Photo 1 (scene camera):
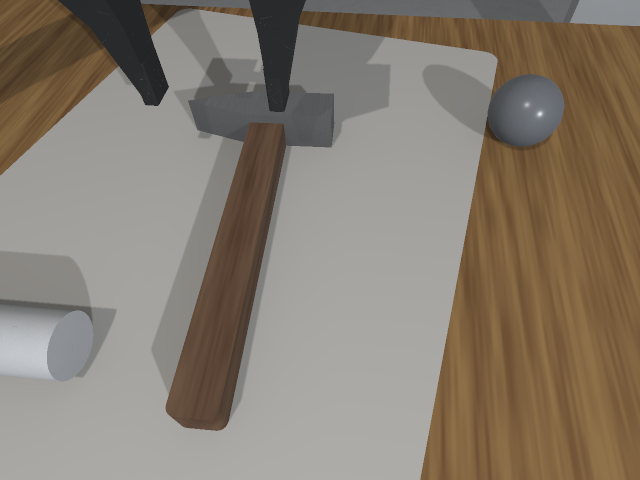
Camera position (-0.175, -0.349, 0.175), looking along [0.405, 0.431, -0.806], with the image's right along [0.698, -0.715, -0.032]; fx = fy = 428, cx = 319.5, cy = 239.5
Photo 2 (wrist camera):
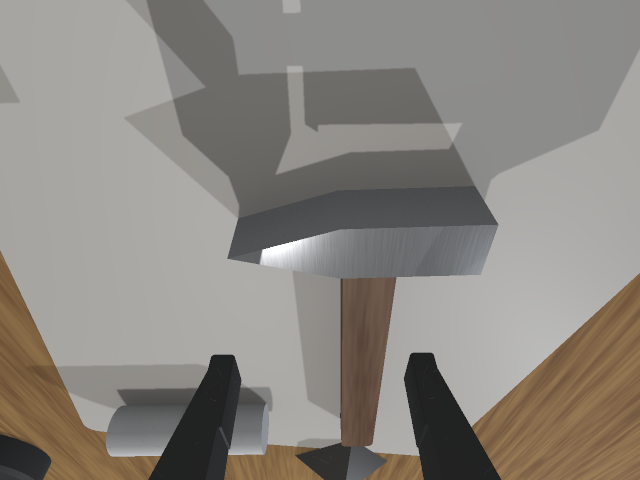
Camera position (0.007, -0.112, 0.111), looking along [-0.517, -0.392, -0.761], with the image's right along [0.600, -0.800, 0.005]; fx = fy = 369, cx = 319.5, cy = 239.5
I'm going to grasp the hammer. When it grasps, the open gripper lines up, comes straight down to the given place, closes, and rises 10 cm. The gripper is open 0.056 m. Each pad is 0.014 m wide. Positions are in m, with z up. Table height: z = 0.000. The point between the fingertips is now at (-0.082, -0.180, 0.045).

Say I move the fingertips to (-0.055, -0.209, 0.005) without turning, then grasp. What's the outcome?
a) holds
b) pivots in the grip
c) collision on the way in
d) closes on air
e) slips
c

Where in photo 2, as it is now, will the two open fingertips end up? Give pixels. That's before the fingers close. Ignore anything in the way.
(348, 272) and (485, 271)

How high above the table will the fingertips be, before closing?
0.005 m
